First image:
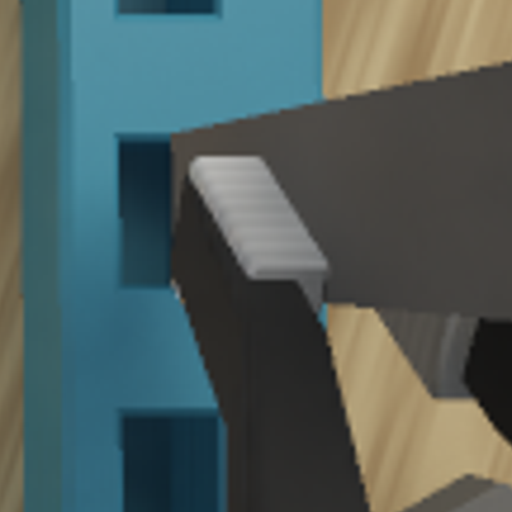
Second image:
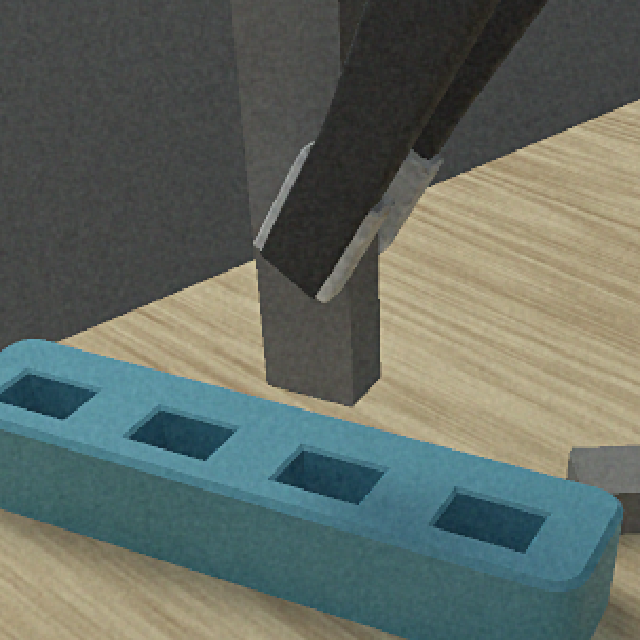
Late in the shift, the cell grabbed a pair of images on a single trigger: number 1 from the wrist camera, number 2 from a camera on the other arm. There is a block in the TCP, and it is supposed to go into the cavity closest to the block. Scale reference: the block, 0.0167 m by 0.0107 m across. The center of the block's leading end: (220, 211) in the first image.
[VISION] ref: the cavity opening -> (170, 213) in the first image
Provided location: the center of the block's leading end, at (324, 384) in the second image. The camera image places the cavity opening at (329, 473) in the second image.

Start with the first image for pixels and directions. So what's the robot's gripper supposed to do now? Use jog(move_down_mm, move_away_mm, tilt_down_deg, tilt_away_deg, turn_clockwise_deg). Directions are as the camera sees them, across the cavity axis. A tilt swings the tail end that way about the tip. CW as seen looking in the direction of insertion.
jog(-0.1, 0.2, 0, 0, 0)
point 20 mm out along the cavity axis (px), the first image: (225, 210)
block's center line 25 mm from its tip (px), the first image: (307, 206)
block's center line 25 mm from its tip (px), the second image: (316, 247)
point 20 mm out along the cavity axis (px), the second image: (324, 379)
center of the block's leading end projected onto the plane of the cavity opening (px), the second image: (329, 474)
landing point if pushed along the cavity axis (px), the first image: (168, 214)
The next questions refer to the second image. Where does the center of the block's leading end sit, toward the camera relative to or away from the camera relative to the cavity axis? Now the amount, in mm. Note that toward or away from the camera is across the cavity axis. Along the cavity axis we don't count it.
0 mm
